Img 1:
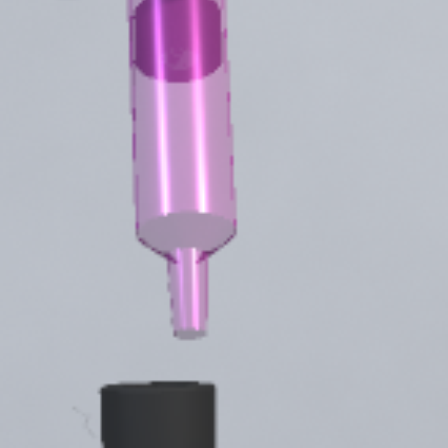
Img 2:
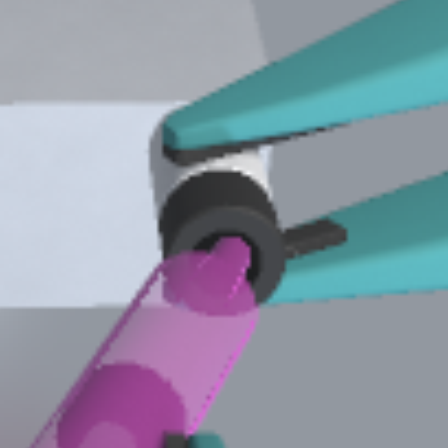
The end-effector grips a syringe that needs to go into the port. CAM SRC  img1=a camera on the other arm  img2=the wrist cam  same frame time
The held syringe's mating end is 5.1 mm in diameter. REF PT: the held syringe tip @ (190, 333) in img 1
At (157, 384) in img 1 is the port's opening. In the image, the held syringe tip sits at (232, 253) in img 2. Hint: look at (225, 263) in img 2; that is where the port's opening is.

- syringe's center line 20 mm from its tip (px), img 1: (183, 178)
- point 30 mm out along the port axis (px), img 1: (151, 125)
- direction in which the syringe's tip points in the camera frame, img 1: [0.04, 0.98, -0.20]
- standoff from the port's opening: 6 mm
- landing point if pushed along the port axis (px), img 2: (228, 230)
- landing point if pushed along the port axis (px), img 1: (191, 384)
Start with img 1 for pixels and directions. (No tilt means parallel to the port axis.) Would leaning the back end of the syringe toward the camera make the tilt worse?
No
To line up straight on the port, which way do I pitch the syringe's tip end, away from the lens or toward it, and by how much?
Away from the lens, 20.8°
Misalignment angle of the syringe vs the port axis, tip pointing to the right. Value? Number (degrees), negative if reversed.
0.9
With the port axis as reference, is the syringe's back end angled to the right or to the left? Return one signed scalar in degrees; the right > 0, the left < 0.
-0.9
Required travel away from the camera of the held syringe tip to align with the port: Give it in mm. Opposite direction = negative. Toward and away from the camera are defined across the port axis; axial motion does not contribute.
0
